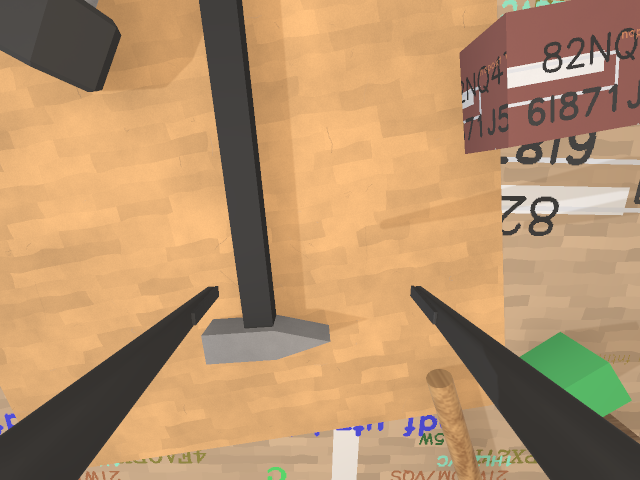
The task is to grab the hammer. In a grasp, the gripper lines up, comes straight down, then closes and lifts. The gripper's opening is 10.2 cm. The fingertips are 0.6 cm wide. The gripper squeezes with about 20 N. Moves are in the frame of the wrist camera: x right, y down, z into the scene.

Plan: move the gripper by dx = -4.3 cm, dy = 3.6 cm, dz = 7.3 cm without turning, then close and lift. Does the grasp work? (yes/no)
yes
